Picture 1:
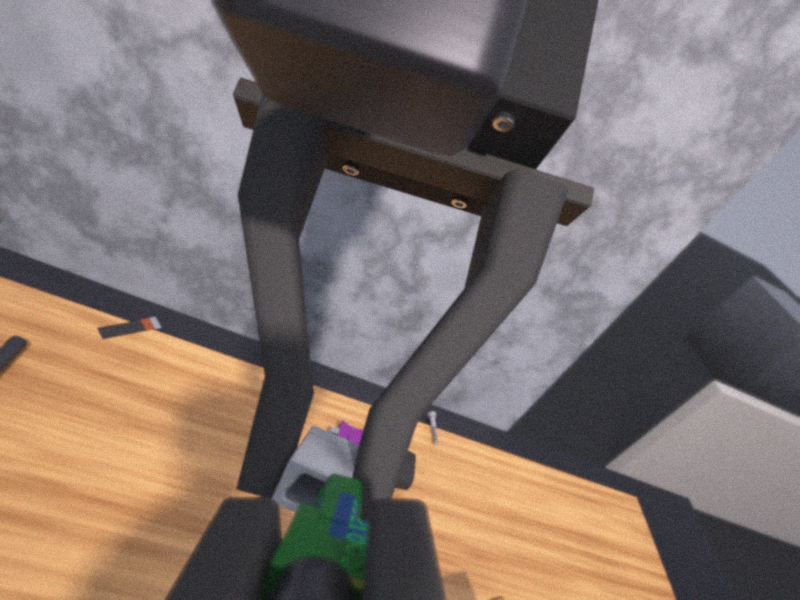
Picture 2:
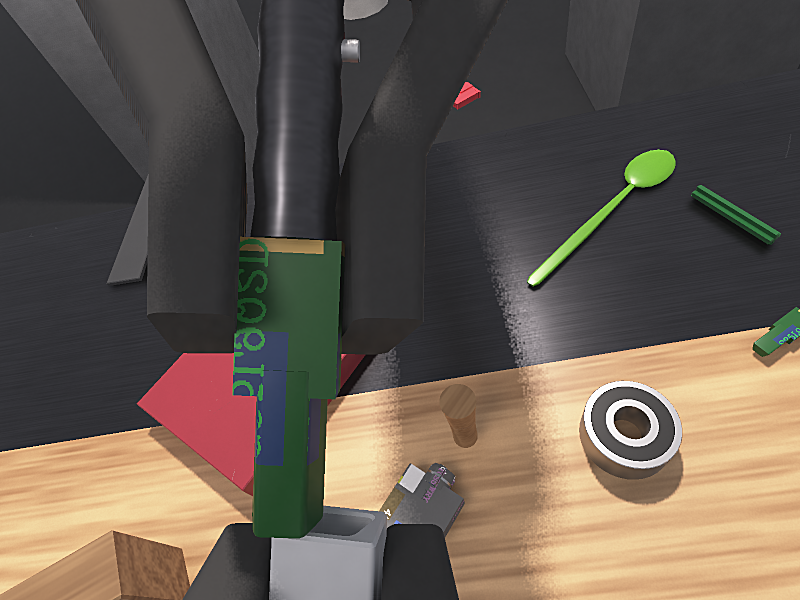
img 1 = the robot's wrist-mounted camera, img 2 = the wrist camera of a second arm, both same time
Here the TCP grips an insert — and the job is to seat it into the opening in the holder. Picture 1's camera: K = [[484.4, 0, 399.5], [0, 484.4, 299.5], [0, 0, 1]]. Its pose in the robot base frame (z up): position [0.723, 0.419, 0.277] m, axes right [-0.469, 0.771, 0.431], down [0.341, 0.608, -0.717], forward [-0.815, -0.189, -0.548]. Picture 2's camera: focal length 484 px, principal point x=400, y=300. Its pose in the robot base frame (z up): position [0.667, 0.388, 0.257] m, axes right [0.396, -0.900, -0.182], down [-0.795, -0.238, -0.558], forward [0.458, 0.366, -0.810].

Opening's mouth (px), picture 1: x=310, y=493
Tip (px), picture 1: x=342, y=490
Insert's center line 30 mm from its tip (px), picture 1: x=317, y=579
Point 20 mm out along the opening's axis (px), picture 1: x=286, y=549
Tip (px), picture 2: x=283, y=526
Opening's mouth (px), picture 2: x=332, y=521
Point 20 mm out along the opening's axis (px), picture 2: x=340, y=359
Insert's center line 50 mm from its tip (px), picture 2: x=299, y=101
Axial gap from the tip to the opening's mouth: 0.2 mm
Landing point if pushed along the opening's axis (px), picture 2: x=283, y=528
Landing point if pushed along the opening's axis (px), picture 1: x=342, y=489
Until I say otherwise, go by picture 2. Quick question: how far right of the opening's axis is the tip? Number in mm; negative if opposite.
-5.8
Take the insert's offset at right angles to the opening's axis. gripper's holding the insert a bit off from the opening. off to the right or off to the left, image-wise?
to the left
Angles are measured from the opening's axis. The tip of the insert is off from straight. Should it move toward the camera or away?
toward
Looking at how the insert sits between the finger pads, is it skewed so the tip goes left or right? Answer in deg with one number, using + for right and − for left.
0
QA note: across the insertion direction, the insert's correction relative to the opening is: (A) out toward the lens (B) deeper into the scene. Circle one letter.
B
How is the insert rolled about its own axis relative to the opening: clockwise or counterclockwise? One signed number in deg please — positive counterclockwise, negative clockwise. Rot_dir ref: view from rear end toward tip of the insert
9
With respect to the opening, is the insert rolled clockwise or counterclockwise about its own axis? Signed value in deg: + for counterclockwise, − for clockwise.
9
